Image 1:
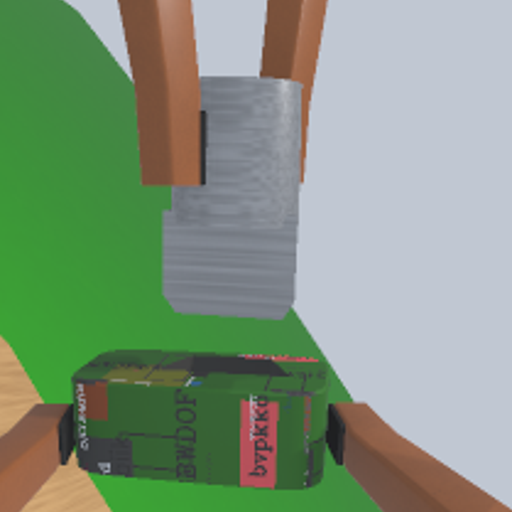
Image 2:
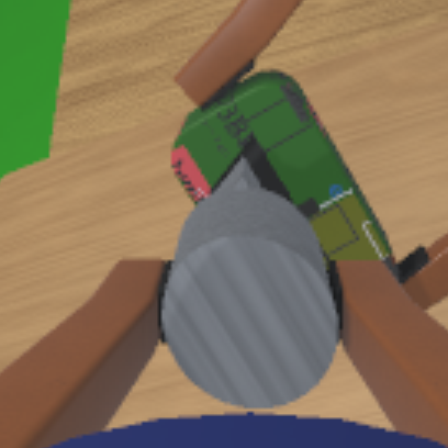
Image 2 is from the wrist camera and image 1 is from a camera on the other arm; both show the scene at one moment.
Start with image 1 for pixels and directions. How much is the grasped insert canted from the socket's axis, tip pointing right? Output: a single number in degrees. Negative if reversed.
-1.1
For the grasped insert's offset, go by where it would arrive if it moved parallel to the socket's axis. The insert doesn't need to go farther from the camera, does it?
No, it doesn't.
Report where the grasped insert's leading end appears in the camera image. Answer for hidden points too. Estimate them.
(232, 310)
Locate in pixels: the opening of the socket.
(226, 364)
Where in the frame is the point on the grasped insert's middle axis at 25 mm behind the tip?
(234, 209)
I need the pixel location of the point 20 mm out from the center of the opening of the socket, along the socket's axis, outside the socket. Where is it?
(227, 284)
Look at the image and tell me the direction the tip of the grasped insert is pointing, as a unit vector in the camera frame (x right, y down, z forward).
[-0.01, 0.94, 0.34]
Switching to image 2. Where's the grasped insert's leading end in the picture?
(250, 230)
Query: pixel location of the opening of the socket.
(260, 212)
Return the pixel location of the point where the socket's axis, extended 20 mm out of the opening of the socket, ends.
(259, 240)
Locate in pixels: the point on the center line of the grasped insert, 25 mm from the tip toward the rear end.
(250, 266)
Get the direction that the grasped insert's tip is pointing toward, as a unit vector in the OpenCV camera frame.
[0.01, -0.31, 0.95]
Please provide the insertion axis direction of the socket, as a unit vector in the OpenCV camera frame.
[0.03, -0.35, 0.94]
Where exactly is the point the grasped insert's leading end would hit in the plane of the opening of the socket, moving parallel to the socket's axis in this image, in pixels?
(251, 212)
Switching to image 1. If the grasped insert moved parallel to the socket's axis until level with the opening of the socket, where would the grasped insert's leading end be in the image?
(232, 363)
